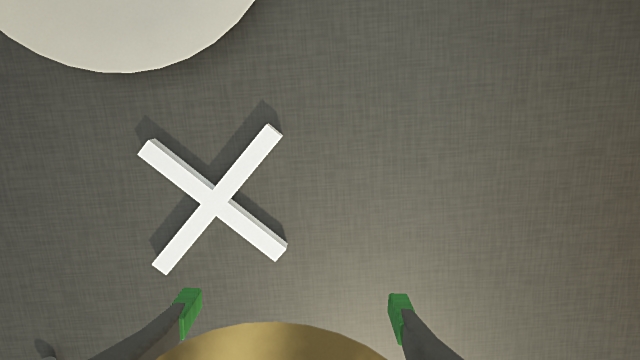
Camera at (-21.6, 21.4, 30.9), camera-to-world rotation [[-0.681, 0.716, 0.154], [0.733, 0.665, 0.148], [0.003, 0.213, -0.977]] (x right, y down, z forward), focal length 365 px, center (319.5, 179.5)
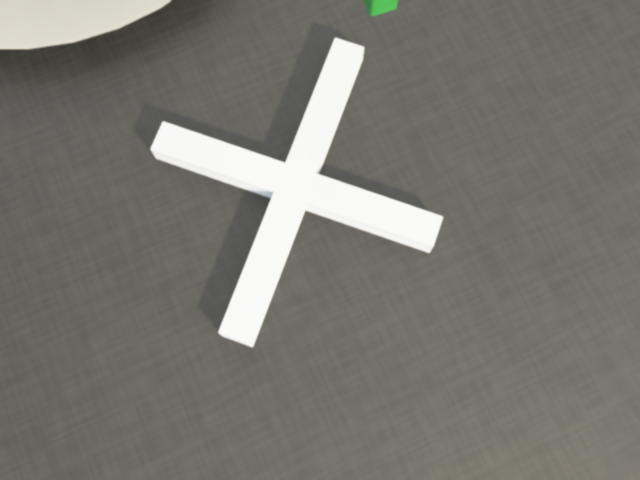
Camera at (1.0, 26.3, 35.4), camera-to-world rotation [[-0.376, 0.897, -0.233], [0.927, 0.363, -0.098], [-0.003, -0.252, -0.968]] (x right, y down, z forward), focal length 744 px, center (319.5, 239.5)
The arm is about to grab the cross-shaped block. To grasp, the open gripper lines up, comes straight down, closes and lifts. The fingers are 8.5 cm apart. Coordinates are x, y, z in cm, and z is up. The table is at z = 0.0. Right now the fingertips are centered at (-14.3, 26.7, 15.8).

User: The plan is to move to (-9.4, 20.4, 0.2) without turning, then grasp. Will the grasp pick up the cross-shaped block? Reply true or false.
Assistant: true
